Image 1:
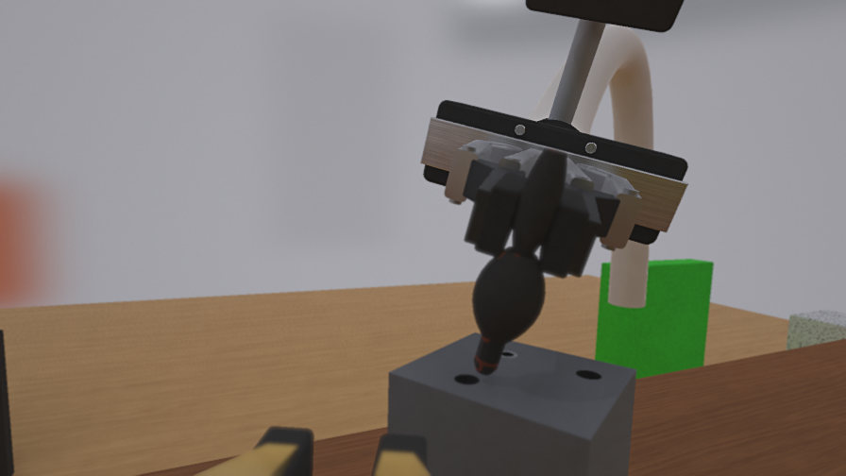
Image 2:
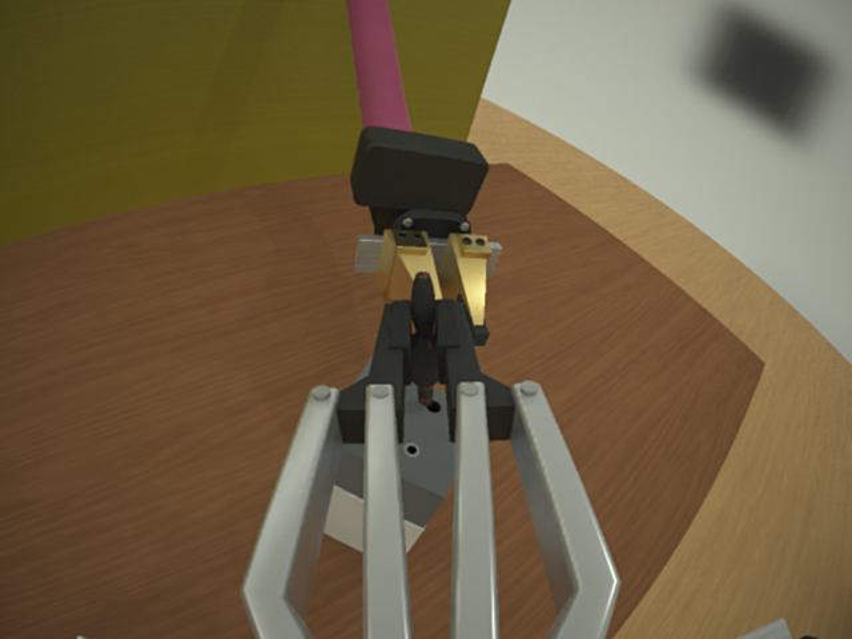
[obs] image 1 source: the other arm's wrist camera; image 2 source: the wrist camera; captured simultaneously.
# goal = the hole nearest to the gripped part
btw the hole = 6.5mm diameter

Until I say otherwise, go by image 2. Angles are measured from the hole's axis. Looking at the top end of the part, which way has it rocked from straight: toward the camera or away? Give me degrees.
Away from the camera, 5°
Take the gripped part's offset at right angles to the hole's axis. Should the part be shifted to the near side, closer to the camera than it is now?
No
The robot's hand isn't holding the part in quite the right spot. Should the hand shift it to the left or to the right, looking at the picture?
It should shift it to the right.
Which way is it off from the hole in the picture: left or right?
Left
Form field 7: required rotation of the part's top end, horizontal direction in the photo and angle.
Right, 17°
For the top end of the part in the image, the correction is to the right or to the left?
right
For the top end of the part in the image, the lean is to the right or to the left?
left
